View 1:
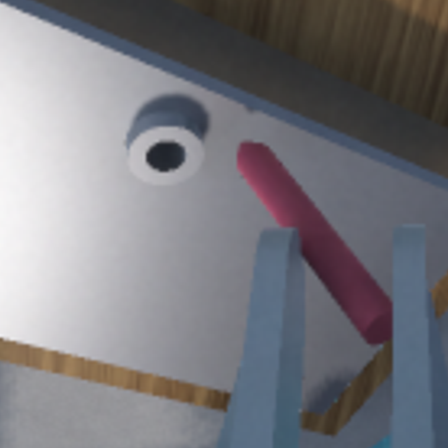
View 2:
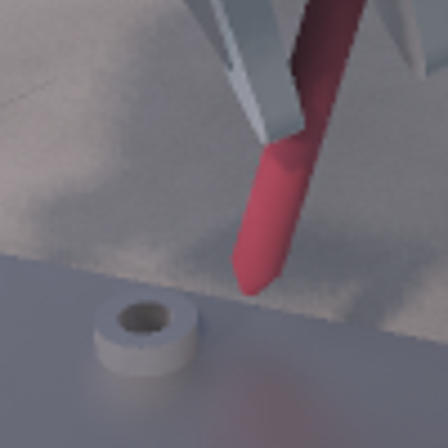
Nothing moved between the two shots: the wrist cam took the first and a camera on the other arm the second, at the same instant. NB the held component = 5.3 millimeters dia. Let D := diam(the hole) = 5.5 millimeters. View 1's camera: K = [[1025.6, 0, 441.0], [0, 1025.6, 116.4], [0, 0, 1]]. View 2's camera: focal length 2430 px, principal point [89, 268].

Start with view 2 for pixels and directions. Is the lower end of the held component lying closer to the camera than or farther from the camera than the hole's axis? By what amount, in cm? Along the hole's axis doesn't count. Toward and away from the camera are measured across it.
farther, 0.2 cm
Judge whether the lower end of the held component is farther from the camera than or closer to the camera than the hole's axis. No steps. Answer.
farther
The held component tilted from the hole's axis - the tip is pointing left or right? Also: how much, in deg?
left, 17 degrees
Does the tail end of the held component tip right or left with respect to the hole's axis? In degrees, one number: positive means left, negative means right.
-17
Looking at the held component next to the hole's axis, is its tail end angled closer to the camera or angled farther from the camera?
farther
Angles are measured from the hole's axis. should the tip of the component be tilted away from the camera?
yes
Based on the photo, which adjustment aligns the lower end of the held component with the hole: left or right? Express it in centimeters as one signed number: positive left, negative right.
1.1
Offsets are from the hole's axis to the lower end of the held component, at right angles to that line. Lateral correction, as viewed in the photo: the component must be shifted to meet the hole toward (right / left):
Left
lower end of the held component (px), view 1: [244, 146]
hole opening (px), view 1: [166, 156]
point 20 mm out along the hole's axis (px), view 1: [178, 253]
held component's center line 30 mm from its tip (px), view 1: [347, 280]
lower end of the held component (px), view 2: [249, 291]
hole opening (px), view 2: [145, 317]
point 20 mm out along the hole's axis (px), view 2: [131, 147]
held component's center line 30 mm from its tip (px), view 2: [328, 29]
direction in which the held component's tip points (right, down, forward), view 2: [-0.21, 0.83, 0.52]
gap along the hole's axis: 0.1 cm
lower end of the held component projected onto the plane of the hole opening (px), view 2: [249, 298]
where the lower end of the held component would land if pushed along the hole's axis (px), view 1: [243, 142]
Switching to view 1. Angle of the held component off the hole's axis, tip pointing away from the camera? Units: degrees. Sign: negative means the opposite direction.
-2
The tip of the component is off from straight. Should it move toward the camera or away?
away
